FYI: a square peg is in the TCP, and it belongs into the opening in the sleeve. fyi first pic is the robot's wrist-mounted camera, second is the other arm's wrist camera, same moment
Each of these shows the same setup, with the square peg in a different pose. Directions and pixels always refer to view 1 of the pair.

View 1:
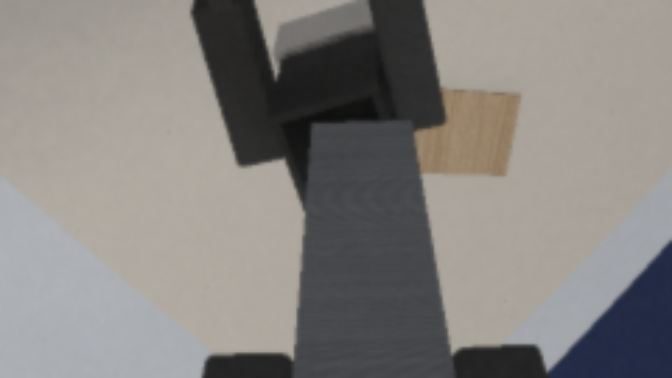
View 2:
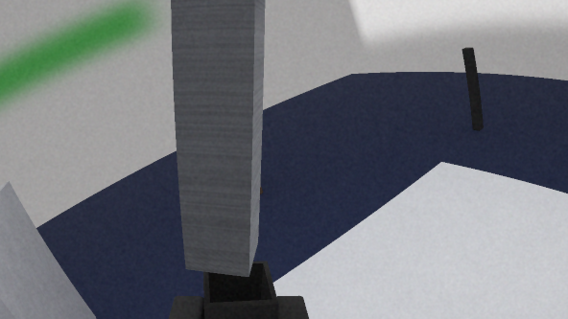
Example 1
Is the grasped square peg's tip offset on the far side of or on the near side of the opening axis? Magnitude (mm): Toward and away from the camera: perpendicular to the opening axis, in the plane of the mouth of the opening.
1.0 mm to the near side
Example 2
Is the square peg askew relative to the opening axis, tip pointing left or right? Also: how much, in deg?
0°
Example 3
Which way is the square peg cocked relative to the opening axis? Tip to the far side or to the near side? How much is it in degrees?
0°
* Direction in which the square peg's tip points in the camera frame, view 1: [-0.03, -0.37, 0.93]

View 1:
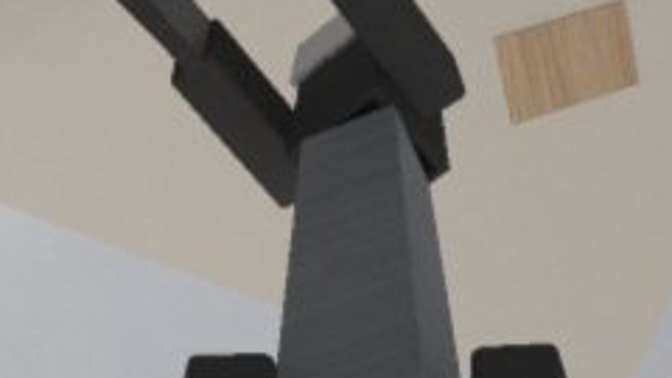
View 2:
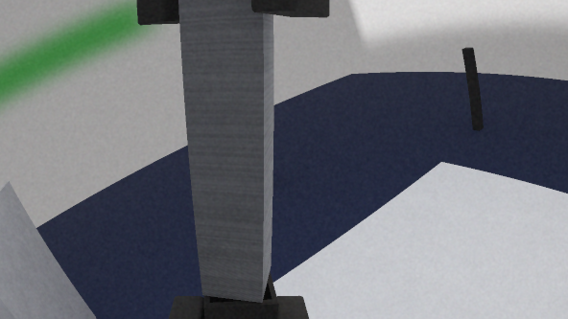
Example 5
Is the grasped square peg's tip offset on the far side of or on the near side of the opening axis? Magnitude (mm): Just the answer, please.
0.0 mm
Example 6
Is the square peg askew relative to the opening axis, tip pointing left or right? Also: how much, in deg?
2° left
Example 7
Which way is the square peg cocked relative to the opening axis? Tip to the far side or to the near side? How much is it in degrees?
1° to the far side
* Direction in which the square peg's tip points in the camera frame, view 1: [-0.02, -0.38, 0.92]

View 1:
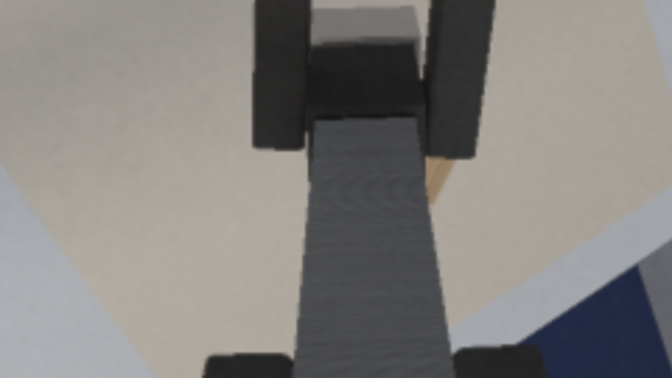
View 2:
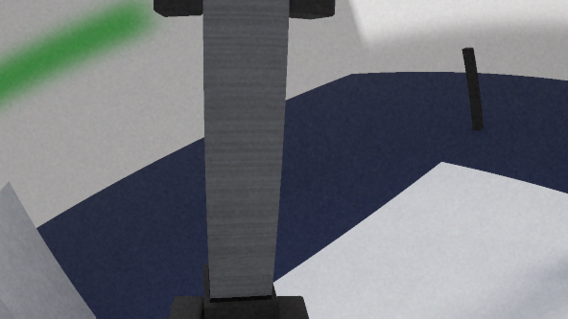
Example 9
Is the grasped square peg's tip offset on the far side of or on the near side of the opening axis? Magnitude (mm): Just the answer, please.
0.0 mm
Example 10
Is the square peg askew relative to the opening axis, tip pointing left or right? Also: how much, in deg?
0°
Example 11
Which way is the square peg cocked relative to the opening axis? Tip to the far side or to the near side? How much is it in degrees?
0°
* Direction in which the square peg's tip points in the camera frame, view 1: [-0.02, -0.38, 0.92]

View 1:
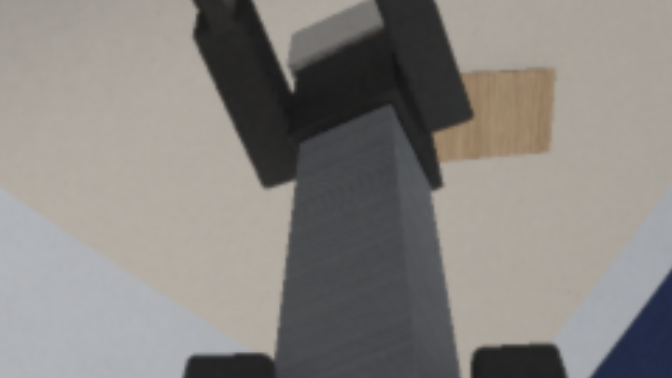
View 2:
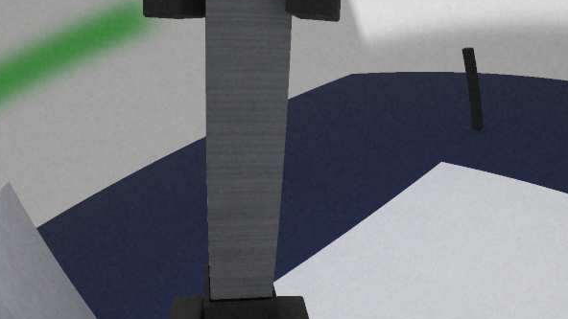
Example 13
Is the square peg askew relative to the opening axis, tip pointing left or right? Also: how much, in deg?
0°
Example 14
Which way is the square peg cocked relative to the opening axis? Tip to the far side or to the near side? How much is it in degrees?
0°
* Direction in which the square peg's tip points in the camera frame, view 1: [-0.02, -0.38, 0.92]
